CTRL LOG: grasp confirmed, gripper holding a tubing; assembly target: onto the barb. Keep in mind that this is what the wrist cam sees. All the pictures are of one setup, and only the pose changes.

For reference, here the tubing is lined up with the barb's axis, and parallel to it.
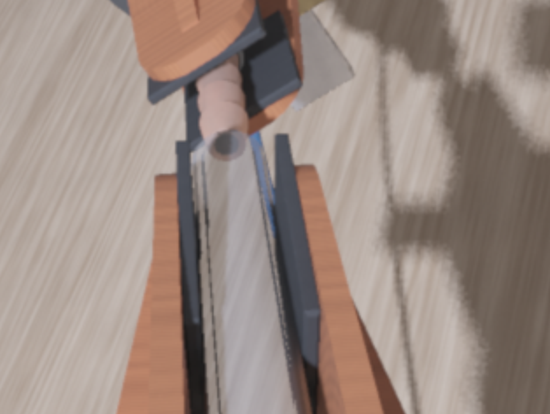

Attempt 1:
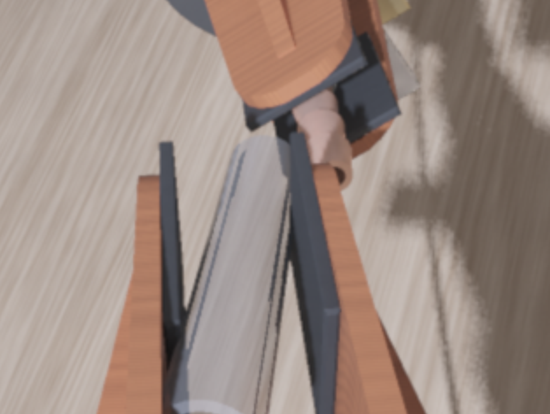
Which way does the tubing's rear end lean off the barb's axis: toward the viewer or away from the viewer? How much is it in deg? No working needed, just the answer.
Toward, 8.4°

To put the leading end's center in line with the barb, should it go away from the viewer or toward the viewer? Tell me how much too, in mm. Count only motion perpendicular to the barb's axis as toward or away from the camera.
Away, 4.6 mm
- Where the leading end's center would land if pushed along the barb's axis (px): (264, 160)
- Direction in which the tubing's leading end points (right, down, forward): [0.15, -0.34, 0.93]
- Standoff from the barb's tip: 1.4 mm

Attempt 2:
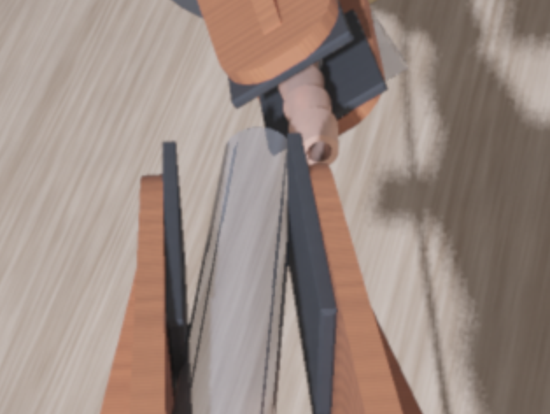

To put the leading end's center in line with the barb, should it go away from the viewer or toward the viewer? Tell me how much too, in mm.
Away, 2.4 mm
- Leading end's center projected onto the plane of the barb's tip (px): (258, 149)
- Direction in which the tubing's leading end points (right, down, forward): [0.12, -0.46, 0.88]
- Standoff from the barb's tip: 1.7 mm

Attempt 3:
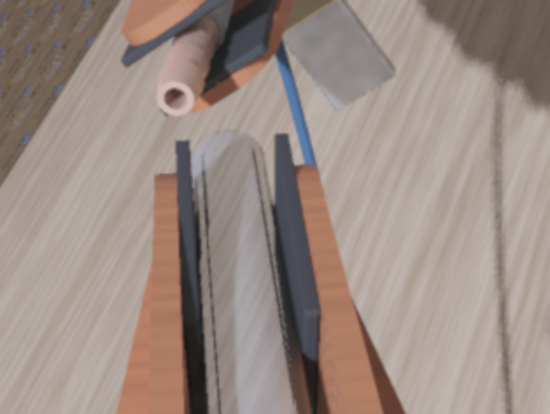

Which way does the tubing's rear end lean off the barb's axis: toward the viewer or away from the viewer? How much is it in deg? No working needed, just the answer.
Away, 0.5°

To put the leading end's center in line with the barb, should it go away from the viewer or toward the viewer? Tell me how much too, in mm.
Toward, 1.1 mm
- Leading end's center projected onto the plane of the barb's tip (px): (236, 122)
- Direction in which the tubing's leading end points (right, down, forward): [-0.05, -0.43, 0.90]
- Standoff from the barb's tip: 10.2 mm

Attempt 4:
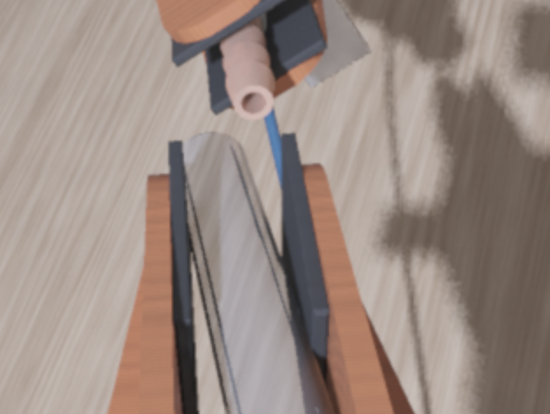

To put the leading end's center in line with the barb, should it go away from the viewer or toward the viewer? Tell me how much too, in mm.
Toward, 4.4 mm
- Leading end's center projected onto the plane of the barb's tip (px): (207, 138)
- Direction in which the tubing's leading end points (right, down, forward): [-0.15, -0.41, 0.90]
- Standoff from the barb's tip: 5.8 mm

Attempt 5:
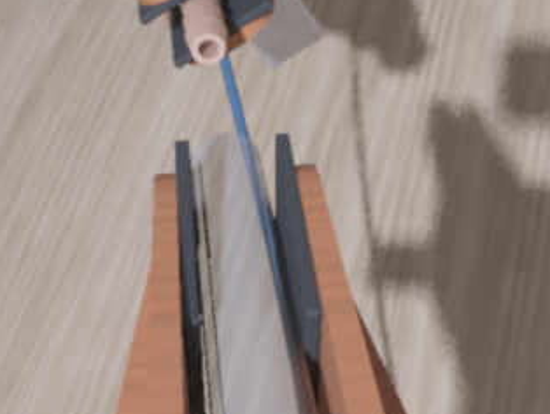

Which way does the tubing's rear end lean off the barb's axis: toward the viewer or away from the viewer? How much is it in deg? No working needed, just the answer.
Away, 0.3°

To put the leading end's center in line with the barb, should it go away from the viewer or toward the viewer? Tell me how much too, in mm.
Toward, 3.3 mm
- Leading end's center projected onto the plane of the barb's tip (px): (209, 69)
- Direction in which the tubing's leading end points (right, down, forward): [-0.07, -0.40, 0.91]
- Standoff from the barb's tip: 27.5 mm

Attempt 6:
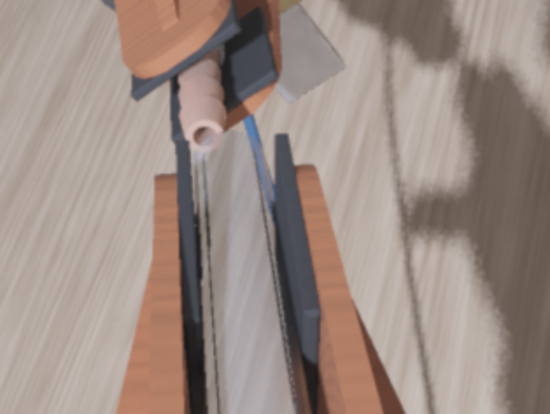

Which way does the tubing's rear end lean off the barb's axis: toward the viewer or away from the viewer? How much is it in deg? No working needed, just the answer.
Toward, 0.6°

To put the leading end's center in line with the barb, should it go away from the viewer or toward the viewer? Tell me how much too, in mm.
Away, 2.0 mm
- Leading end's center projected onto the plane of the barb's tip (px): (224, 121)
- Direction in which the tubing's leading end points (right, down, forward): [-0.04, -0.42, 0.91]
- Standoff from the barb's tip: 9.7 mm

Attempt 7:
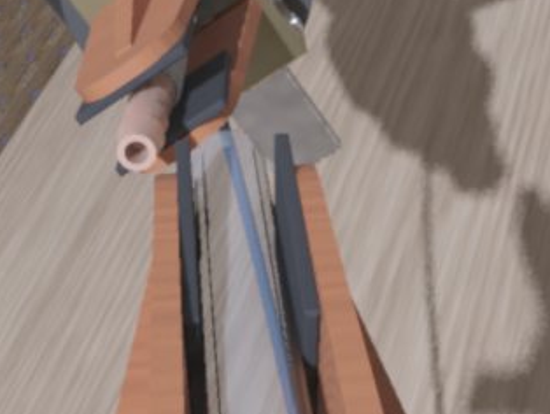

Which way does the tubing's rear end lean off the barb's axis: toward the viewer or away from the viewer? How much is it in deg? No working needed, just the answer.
Away, 8.1°

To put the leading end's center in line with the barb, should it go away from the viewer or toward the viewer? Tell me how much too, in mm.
Away, 2.5 mm
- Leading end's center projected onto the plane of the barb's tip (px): (228, 149)
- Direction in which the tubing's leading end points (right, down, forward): [-0.05, -0.43, 0.90]
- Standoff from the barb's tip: 3.3 mm
